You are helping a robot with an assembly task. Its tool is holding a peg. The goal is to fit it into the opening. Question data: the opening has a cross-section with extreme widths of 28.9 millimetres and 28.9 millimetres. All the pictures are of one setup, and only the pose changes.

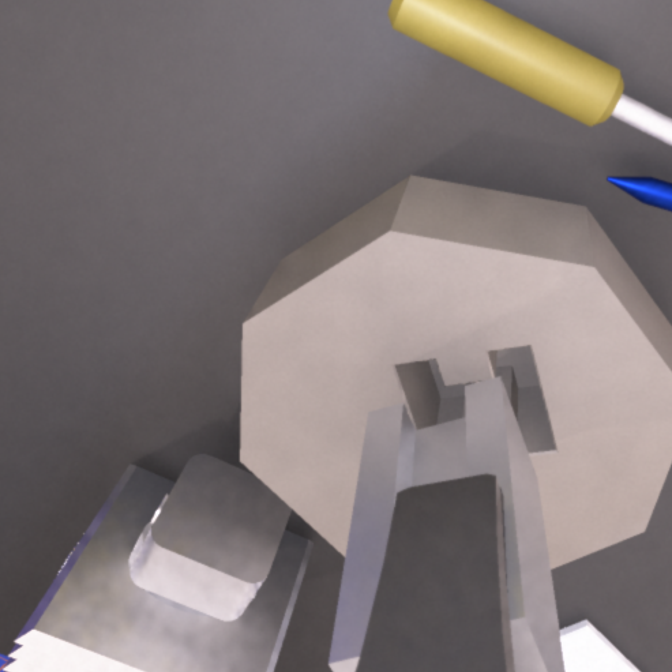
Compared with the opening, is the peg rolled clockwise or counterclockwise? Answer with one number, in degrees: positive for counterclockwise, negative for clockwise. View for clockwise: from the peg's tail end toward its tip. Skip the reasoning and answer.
4

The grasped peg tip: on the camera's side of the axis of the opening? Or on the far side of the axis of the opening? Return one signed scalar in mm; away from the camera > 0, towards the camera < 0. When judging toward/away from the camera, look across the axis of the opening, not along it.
1.5

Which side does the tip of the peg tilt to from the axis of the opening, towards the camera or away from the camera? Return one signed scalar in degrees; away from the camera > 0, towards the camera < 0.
3

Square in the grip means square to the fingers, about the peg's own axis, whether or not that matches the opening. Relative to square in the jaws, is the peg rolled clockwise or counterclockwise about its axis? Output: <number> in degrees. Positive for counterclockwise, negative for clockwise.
4
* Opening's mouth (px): [476, 409]

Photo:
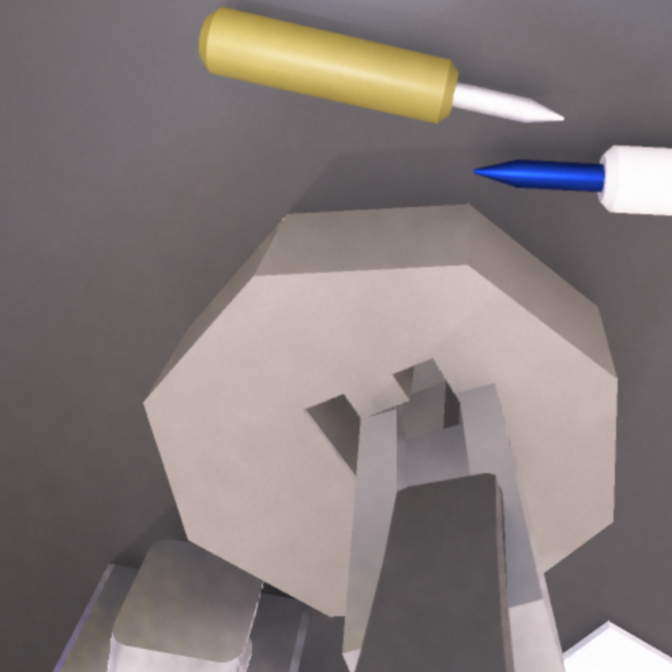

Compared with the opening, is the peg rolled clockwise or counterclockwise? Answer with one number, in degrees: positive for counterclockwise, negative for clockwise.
-13

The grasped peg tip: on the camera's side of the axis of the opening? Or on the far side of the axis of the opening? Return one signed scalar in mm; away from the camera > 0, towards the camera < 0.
1.6

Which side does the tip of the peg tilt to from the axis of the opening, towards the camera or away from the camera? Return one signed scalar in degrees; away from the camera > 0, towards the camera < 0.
7

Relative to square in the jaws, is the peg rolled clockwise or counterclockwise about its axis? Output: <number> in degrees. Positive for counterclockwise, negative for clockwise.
0
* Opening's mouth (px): [402, 436]

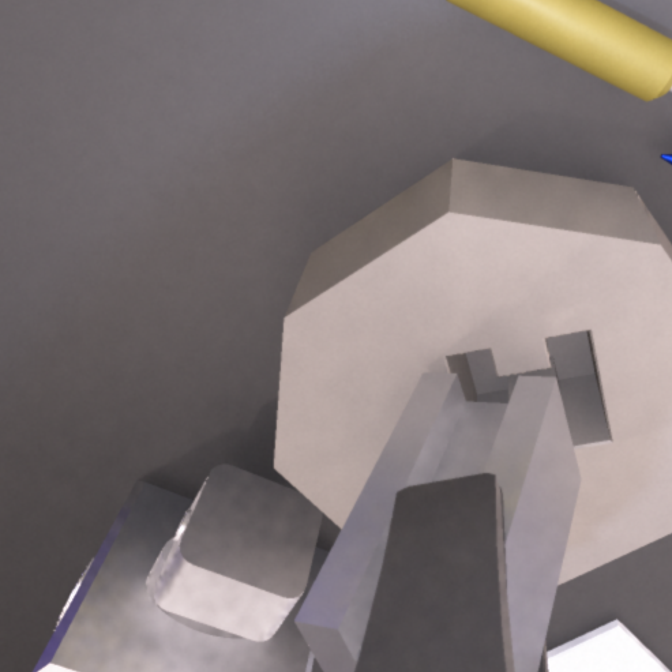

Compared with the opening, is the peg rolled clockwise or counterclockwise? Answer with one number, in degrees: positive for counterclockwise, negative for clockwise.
1

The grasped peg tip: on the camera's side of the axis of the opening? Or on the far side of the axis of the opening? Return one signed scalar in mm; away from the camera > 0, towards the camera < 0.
1.5

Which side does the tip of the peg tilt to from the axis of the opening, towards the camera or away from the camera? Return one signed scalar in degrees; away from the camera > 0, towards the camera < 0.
-5

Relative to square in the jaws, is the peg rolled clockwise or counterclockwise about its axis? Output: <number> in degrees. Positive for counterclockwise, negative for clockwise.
0
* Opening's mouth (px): [530, 401]

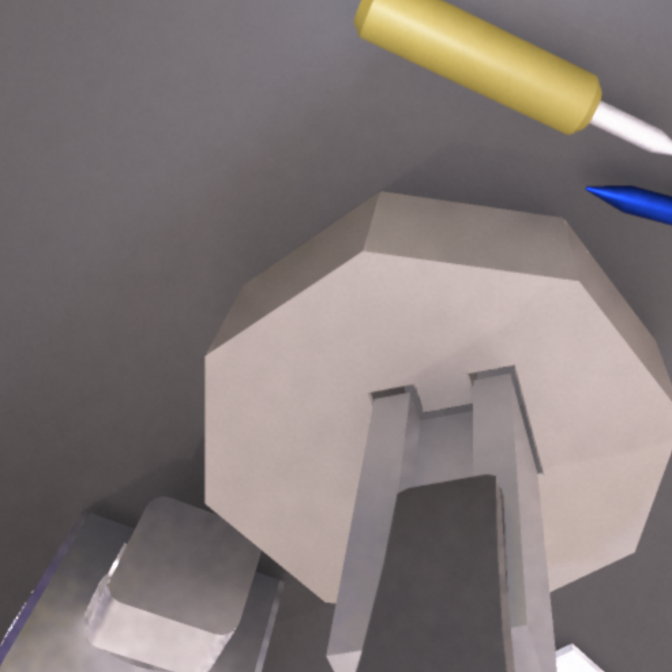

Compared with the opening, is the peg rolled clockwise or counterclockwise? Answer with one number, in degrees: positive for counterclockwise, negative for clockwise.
0

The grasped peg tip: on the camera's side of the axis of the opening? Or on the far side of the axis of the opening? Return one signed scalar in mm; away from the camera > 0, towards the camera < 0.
0.0

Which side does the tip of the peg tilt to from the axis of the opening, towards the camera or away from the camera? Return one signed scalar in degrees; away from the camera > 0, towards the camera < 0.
0

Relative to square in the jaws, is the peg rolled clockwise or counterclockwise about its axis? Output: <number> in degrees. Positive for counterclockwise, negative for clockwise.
0
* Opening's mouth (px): [458, 435]

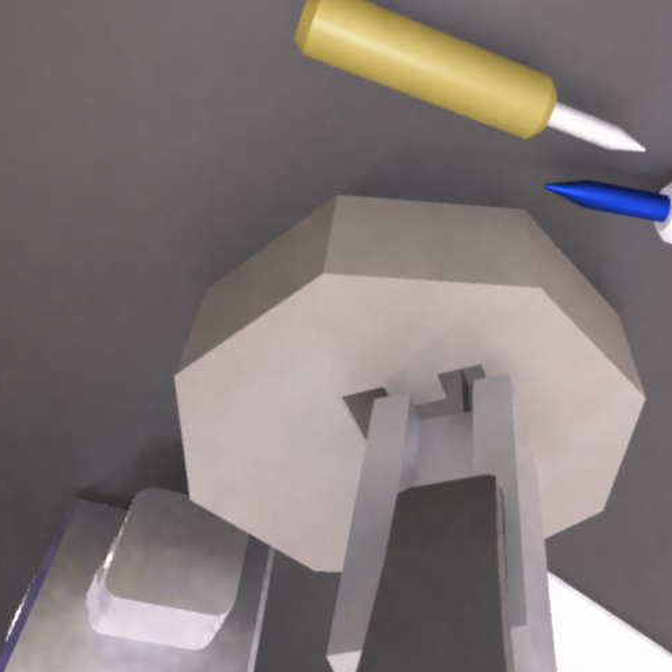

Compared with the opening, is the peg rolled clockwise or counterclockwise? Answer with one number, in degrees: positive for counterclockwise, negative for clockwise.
-2

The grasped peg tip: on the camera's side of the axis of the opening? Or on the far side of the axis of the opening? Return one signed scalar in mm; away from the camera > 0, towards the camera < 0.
-3.1

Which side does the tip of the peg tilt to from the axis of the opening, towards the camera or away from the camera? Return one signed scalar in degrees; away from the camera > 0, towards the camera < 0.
8

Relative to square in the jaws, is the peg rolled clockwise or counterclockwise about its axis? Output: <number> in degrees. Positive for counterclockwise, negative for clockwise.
0
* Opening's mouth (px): [431, 427]

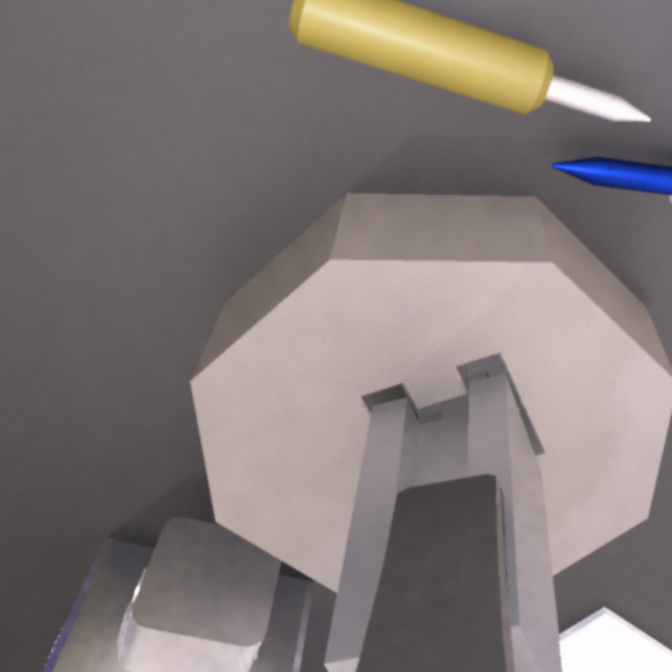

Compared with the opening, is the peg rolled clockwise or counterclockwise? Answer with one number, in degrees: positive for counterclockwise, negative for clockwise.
-3

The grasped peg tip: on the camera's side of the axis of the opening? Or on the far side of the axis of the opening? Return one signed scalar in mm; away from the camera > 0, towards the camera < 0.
2.4

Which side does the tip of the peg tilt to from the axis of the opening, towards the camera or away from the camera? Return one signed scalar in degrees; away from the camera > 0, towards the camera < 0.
2

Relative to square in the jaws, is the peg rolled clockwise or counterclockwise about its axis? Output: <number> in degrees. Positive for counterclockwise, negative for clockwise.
4
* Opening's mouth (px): [455, 427]

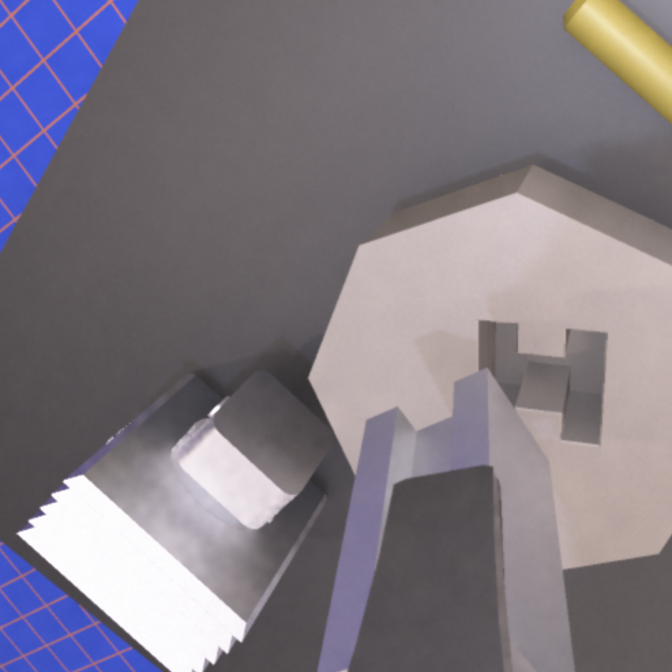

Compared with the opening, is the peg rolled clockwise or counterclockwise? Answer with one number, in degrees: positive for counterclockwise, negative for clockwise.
28

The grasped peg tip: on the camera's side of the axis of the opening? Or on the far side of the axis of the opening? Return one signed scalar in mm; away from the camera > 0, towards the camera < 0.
3.6

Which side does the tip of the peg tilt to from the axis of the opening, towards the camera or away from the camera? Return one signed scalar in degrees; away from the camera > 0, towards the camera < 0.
-5

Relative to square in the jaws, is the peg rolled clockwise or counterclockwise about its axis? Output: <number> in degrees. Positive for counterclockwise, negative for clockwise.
15
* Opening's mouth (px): [539, 384]

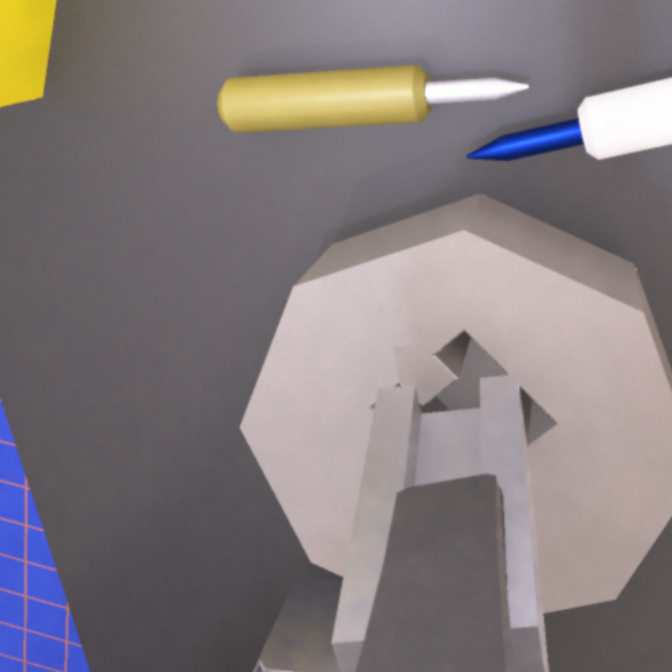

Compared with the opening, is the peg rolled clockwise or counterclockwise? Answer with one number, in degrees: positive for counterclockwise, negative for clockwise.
-37

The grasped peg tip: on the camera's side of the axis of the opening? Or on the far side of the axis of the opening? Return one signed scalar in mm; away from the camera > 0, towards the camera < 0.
-2.8

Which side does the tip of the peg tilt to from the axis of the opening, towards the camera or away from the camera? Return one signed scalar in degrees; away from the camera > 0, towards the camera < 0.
-6

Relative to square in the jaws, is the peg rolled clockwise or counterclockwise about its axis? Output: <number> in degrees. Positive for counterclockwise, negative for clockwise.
-6
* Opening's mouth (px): [462, 416]
